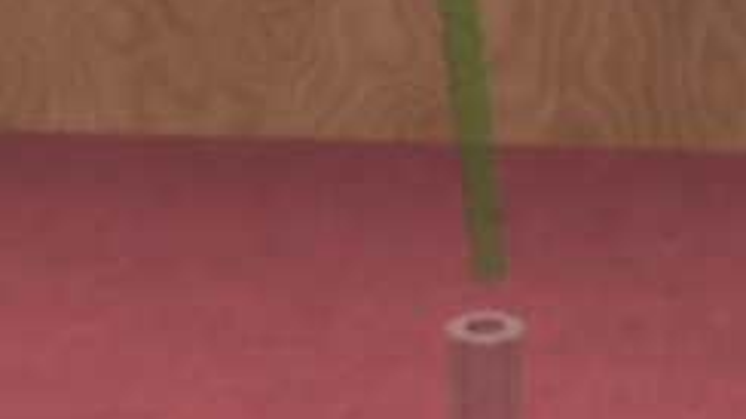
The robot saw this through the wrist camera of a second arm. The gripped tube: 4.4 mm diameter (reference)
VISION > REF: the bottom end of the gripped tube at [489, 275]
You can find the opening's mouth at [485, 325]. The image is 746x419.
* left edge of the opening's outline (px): [464, 326]

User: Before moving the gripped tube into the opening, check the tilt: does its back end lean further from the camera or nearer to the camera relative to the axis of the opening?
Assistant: nearer

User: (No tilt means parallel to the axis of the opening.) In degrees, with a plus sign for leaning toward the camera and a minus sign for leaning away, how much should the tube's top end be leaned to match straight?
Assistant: -5.5°
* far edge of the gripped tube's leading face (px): [489, 268]

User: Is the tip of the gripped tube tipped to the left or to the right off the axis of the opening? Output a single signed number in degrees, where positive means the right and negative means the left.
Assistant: 6.2
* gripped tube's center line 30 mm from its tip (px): [461, 27]
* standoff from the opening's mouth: 8.2 mm

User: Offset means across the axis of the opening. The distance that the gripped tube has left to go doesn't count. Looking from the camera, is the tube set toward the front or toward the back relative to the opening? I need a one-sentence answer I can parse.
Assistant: It is set toward the front.

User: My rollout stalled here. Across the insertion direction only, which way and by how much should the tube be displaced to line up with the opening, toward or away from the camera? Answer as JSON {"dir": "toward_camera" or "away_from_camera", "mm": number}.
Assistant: {"dir": "away_from_camera", "mm": 4.3}
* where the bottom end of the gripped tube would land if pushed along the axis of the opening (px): [489, 338]
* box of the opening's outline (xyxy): [464, 318, 506, 333]
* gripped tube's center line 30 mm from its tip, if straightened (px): [490, 18]
